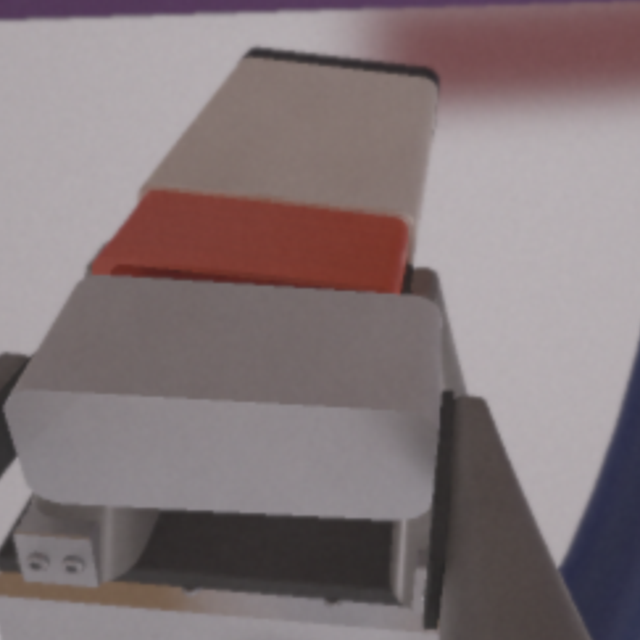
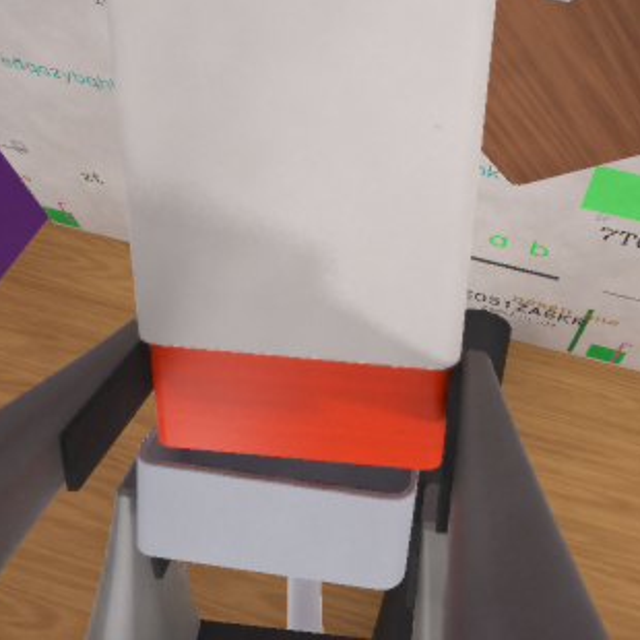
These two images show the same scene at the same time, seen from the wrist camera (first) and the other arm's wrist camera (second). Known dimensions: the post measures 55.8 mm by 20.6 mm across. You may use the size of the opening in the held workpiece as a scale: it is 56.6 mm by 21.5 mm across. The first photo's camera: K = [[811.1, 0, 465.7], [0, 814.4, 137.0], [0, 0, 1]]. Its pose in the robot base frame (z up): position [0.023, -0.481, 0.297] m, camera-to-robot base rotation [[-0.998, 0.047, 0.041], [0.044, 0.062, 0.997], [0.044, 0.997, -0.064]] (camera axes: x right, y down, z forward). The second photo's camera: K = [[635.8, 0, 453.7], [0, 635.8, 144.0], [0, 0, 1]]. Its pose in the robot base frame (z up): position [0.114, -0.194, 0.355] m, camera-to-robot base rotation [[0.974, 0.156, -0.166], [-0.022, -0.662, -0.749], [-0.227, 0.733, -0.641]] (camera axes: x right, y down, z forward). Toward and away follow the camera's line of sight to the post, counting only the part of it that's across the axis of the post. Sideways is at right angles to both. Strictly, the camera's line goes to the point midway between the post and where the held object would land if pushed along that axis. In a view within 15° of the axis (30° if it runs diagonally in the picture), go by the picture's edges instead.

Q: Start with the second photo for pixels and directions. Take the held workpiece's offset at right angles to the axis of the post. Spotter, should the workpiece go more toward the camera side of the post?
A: Yes
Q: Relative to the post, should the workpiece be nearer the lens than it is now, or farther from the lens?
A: Nearer
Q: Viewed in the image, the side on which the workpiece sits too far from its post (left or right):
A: Left
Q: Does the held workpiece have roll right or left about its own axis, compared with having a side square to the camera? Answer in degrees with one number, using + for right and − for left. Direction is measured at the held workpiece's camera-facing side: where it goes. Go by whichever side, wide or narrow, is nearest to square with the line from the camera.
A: -13.8
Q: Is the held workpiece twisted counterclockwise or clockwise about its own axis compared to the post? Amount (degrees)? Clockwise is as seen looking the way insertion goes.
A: 1.2° counterclockwise
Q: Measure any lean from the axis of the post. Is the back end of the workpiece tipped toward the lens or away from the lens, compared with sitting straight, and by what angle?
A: Toward the lens, 4.0°
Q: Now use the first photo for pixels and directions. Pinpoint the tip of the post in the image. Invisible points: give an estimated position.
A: [245, 317]
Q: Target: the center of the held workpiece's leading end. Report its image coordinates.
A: [261, 339]
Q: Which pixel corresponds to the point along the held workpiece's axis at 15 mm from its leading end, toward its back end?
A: [241, 411]
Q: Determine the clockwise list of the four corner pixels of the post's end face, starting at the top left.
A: [90, 254], [397, 289], [389, 375], [99, 344]
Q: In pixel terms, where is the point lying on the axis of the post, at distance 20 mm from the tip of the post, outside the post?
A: [211, 395]
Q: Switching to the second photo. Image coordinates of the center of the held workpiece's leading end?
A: [288, 440]
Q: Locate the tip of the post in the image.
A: [310, 418]
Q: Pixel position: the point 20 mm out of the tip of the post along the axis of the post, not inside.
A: [309, 492]
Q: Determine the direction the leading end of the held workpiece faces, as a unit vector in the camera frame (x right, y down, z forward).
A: [0.13, -0.96, -0.25]
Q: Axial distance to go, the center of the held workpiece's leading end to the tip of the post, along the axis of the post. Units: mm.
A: 13.2 mm
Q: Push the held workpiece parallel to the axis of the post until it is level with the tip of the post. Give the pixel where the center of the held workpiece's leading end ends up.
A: [288, 392]
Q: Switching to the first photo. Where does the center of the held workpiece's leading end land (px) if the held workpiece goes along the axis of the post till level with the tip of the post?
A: [280, 291]
